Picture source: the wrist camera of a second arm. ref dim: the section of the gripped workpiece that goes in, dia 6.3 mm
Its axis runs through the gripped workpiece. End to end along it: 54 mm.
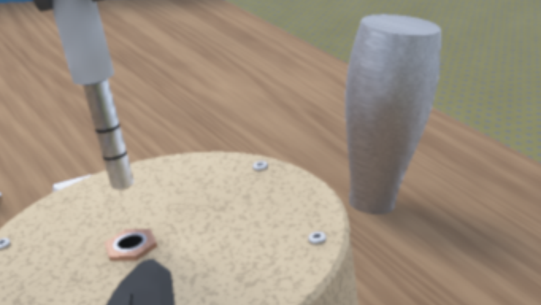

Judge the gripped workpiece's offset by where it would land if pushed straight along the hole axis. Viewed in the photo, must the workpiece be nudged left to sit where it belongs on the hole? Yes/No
Yes
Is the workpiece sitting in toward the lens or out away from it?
out
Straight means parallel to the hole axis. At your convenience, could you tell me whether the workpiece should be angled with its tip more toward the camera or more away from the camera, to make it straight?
Away
